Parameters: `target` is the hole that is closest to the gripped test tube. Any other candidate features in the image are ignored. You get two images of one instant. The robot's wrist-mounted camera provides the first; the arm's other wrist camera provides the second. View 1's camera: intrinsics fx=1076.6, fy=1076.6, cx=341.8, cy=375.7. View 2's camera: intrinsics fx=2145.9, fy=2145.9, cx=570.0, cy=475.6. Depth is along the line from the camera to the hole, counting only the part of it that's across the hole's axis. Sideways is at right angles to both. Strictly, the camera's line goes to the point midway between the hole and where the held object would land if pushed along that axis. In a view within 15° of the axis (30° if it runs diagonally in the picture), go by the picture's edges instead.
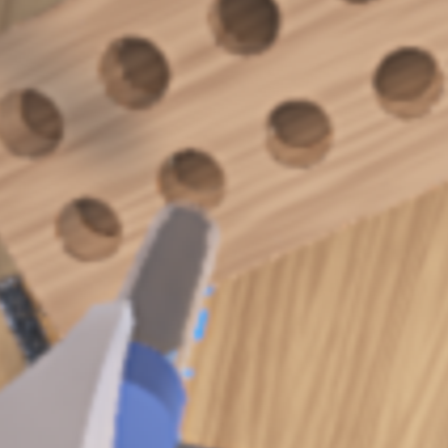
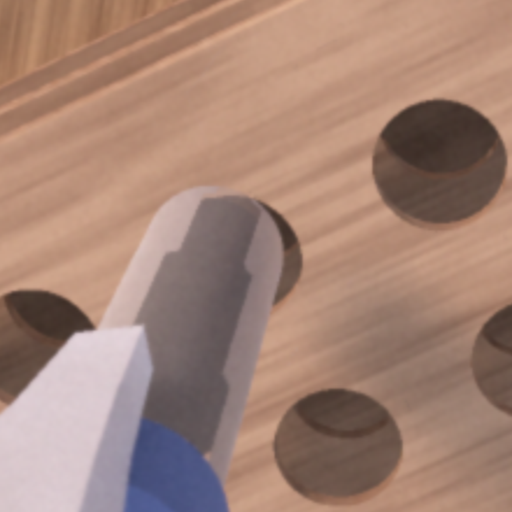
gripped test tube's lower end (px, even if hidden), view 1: (185, 232)
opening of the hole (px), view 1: (191, 183)
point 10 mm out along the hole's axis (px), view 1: (185, 196)
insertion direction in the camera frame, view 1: [-0.01, -0.41, 0.91]
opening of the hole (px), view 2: (235, 260)
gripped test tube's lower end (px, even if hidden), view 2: (215, 249)
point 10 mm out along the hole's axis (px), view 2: (225, 292)
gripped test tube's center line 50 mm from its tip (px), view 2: (144, 438)
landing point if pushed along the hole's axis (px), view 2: (229, 205)
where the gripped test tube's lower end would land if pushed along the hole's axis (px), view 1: (194, 211)

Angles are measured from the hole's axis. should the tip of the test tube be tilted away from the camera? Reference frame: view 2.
no

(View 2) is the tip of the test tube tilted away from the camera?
yes

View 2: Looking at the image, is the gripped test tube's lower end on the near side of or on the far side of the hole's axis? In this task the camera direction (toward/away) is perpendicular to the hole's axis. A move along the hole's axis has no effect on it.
near side

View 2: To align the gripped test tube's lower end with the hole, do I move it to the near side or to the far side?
far side

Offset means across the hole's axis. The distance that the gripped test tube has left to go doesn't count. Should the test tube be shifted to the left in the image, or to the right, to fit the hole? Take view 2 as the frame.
It should be shifted to the right.

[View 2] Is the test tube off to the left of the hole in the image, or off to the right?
It's off to the left.

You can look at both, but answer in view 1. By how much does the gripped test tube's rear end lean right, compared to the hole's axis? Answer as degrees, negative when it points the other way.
+1.0

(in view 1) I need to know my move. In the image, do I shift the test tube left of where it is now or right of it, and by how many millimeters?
Left of it, 2.7 mm

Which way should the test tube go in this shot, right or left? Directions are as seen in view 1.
It should go left.
